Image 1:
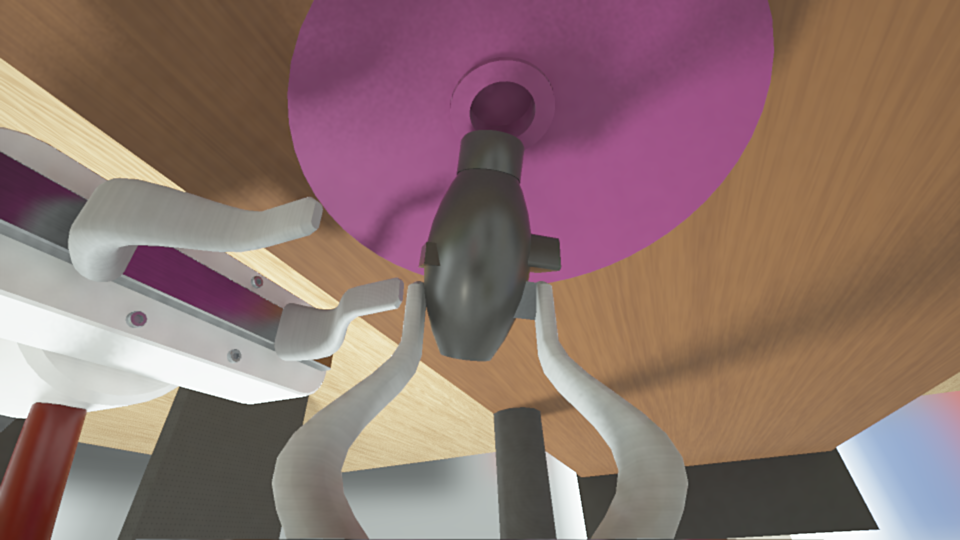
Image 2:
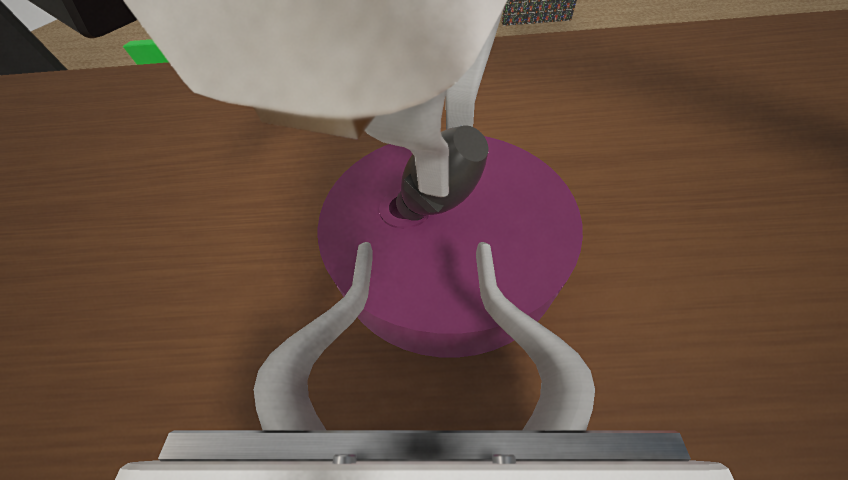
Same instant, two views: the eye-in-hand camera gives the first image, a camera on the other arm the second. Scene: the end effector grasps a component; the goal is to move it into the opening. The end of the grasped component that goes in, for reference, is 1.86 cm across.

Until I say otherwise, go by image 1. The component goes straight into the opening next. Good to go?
No. Tilt the component's rear end 13° to the right and 30° nearer to the camera, pivoting on its leading end. Move the component 4 mm to the right and 5 mm nearer to the camera. Then slide it straight in.
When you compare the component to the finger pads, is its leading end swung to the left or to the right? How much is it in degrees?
Right, 7°
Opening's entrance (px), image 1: (502, 113)
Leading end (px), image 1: (492, 143)
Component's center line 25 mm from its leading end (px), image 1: (482, 227)
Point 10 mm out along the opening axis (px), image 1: (505, 134)
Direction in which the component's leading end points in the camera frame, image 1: [0.13, -0.99, 0.07]
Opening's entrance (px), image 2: (405, 206)
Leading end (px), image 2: (411, 204)
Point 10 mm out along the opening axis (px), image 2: (403, 193)
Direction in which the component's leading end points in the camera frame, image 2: [-0.38, 0.27, 0.89]
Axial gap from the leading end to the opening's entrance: 6 mm
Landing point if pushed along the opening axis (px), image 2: (412, 212)
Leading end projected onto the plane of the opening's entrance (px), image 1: (491, 130)
